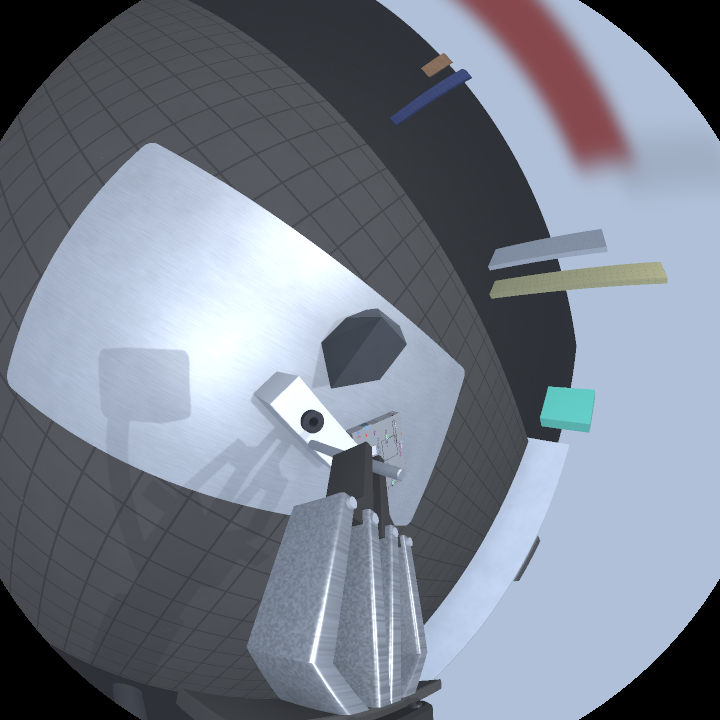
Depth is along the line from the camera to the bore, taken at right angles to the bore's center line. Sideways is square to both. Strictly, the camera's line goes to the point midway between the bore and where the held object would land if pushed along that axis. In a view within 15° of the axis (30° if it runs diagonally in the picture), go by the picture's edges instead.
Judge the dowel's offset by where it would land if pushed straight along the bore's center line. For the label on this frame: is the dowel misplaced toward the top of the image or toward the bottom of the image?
Bottom
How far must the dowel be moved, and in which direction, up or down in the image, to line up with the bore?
13.9 mm up
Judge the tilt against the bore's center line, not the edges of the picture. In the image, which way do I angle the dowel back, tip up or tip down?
Tip up
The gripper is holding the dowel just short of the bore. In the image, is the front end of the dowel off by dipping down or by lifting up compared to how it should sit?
down
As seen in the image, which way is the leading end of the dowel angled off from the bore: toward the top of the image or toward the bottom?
bottom
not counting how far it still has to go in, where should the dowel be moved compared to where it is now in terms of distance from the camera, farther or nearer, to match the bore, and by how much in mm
farther, 2.5 mm
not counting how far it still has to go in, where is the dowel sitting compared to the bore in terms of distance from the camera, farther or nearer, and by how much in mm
nearer, 2.5 mm
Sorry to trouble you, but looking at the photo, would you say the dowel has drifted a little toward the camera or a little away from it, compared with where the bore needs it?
toward
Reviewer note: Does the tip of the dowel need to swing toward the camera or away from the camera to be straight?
The tip needs to swing 4° away from the camera.
